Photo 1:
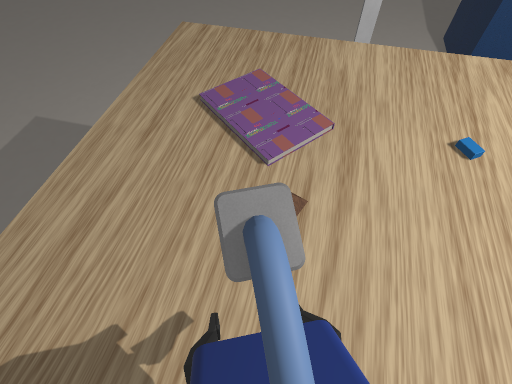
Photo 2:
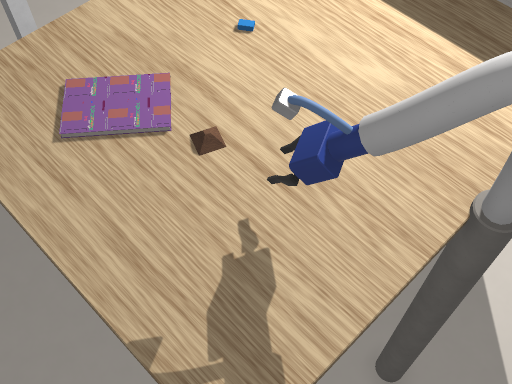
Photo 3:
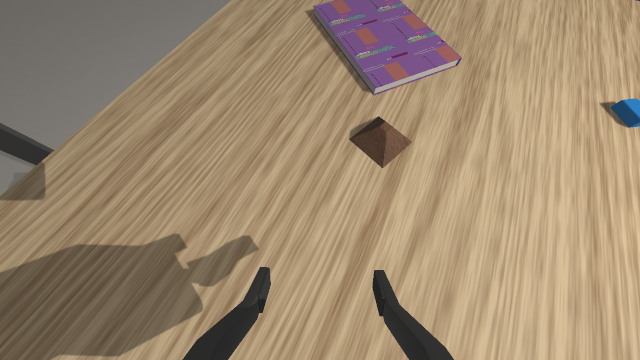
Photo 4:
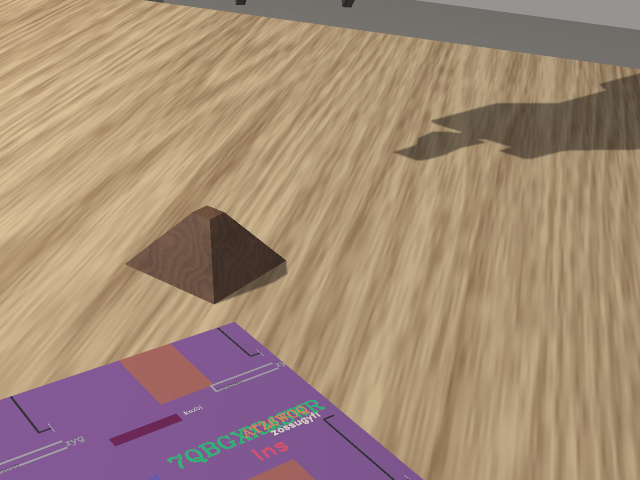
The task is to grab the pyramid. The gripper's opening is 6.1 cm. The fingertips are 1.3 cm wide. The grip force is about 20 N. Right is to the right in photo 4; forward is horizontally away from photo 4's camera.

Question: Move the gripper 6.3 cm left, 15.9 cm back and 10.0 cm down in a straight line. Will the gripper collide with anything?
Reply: Yes
